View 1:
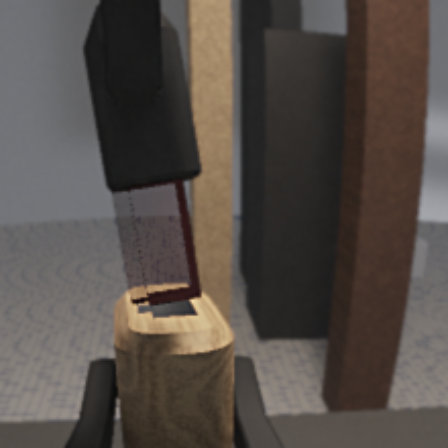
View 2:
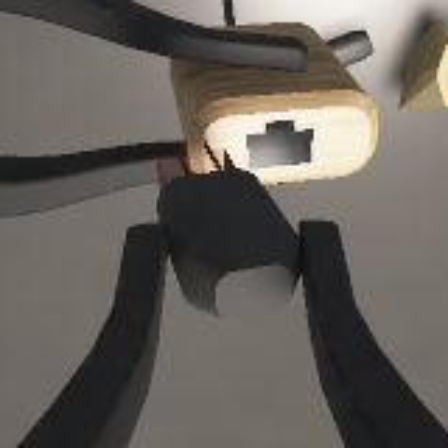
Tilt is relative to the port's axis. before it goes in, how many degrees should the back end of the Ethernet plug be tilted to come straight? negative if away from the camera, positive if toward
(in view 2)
-5°
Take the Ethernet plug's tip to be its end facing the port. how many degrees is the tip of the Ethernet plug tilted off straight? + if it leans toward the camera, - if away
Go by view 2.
-5°
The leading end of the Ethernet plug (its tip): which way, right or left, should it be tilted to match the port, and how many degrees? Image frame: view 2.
Right, 7°
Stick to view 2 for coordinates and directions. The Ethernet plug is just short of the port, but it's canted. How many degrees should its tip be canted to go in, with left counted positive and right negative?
-7°
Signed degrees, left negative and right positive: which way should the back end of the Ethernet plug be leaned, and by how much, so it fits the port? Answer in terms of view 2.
-7°
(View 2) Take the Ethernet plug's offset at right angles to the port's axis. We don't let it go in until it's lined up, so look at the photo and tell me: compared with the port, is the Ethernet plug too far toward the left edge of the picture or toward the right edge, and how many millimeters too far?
Toward the left edge, 16 mm
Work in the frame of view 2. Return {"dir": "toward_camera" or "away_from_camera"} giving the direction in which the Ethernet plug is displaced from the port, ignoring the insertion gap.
{"dir": "toward_camera"}
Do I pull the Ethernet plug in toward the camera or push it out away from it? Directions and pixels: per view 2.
Push it out away from the camera, 6 mm.
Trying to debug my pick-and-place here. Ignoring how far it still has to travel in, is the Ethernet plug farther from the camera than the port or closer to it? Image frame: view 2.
Closer
